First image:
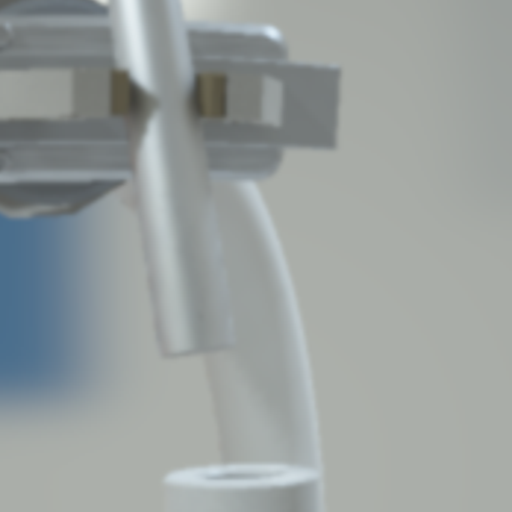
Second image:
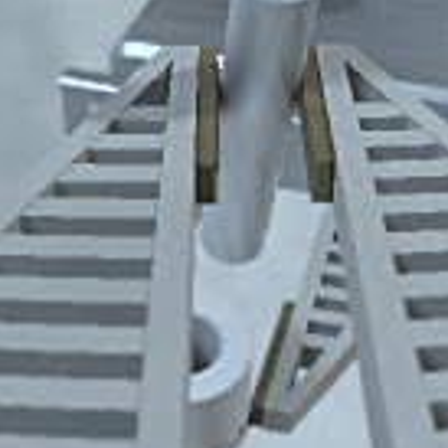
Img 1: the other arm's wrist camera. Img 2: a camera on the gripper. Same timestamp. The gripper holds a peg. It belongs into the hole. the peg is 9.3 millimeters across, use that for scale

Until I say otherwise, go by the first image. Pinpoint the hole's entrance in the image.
[241, 473]
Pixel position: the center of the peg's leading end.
[197, 351]
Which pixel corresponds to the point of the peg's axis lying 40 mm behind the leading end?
[150, 41]
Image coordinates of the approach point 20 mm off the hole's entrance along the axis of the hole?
[236, 320]
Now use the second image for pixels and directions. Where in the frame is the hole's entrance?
[184, 342]
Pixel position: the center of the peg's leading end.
[232, 236]
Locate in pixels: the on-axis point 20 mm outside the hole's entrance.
[178, 267]
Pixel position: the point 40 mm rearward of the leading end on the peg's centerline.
[266, 47]
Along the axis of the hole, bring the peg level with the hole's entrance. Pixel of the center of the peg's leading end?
[233, 297]
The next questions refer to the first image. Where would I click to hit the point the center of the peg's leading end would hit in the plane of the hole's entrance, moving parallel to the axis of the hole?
[202, 485]
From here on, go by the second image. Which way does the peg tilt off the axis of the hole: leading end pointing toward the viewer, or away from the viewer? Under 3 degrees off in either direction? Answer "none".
away
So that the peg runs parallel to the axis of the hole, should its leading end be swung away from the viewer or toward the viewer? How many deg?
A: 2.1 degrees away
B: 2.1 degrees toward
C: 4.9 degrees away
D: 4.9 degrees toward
D
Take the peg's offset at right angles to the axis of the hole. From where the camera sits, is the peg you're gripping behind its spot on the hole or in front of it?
Behind
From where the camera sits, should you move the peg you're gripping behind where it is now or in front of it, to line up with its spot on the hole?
In front
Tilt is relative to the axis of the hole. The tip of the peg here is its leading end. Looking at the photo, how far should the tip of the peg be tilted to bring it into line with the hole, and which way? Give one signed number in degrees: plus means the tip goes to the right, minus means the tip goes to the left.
5.4°
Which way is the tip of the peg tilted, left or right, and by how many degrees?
Left, 5.4 degrees
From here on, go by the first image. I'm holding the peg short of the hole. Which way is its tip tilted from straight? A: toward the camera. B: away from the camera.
A
